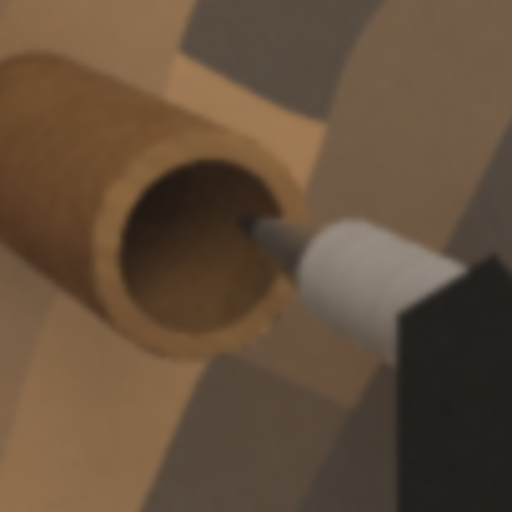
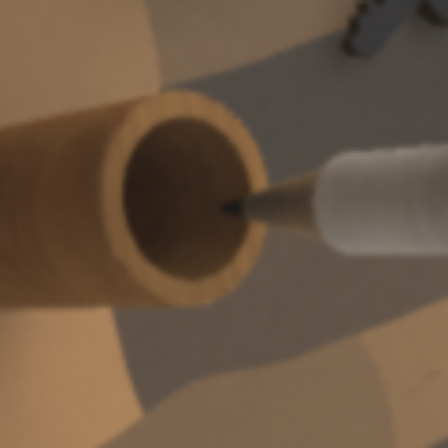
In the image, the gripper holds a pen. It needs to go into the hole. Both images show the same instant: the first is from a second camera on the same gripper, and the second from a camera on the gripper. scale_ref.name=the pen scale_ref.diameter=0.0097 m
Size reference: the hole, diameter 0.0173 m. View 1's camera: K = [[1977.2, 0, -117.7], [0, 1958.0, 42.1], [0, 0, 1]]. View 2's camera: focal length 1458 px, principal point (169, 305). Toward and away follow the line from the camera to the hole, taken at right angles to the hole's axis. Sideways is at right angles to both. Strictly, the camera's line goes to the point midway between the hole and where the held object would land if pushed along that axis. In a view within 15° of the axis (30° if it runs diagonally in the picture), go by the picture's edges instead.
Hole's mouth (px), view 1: (203, 247)
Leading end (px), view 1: (240, 220)
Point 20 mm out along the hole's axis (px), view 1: (303, 306)
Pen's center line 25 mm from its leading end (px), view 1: (385, 294)
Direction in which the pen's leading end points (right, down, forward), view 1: [-0.31, -0.16, 0.94]
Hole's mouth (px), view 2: (189, 198)
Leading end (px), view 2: (222, 208)
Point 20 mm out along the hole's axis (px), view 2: (318, 183)
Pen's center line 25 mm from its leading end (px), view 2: (395, 201)
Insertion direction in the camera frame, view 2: [-0.60, 0.01, 0.80]
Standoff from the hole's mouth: 0.2 mm
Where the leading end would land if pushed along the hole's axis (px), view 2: (221, 208)
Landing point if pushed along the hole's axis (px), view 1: (240, 220)
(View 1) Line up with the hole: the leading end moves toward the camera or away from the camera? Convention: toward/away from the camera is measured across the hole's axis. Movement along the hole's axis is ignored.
Toward
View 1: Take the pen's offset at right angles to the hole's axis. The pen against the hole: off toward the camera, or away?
away
